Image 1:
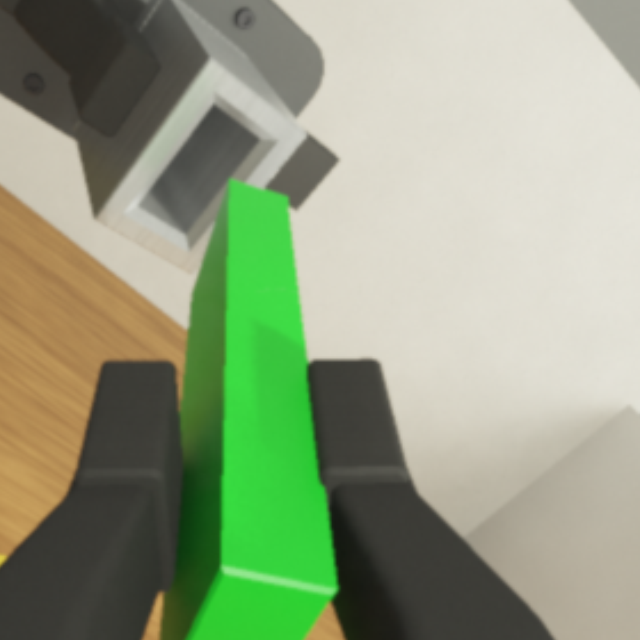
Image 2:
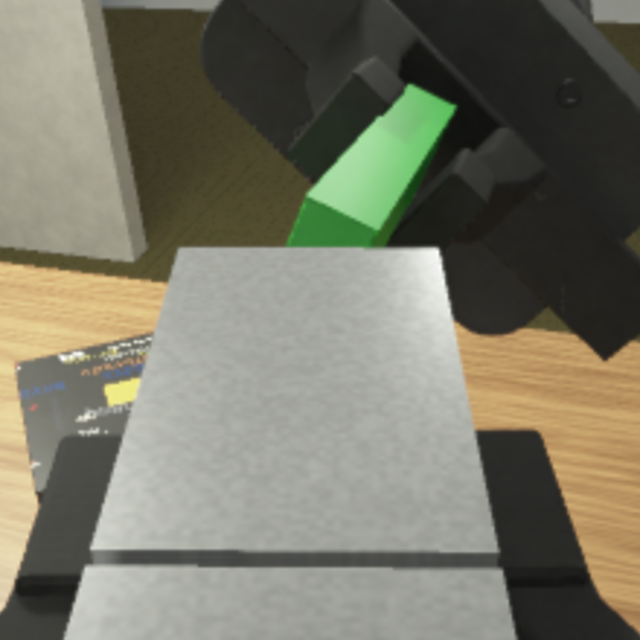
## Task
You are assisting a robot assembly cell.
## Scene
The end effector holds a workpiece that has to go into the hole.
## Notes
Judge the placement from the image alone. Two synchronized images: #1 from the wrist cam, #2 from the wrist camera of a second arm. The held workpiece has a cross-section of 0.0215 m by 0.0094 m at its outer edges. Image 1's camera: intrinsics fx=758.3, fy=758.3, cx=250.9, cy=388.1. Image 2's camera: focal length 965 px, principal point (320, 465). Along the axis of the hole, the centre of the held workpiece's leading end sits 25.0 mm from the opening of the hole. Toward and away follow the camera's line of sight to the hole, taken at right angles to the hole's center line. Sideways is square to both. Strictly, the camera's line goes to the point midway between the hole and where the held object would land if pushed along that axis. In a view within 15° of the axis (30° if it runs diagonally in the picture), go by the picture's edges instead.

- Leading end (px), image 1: (237, 246)
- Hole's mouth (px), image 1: (200, 177)
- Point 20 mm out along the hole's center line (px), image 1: (226, 230)
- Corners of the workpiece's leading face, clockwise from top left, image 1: (229, 177), (287, 195), (244, 308), (191, 293)
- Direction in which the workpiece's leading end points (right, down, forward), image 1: [-0.01, -0.61, 0.79]
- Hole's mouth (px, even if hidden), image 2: (309, 407)
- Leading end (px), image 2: (308, 291)
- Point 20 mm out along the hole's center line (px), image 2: (313, 313)
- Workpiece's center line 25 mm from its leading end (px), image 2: (351, 229)
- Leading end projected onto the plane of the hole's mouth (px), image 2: (303, 405)
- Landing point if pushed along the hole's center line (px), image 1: (204, 178)
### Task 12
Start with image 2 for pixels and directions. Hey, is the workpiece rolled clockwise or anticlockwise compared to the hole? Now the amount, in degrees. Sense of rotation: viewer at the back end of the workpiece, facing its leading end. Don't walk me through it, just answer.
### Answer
Anticlockwise, 21°
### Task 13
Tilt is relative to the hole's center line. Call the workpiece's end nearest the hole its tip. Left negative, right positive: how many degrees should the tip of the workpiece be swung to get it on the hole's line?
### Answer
14°
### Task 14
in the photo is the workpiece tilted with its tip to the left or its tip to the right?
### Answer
left
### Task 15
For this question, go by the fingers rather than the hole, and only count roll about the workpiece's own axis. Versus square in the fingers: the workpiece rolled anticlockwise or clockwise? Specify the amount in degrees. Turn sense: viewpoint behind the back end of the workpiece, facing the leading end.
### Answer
Clockwise, 19°
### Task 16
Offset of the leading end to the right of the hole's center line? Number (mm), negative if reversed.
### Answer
-1
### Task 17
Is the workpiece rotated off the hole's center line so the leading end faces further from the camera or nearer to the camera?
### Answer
Nearer
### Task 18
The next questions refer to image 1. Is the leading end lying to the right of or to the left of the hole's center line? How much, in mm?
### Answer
Right, 1 mm
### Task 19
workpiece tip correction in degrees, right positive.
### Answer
-12
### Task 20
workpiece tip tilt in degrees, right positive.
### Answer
12
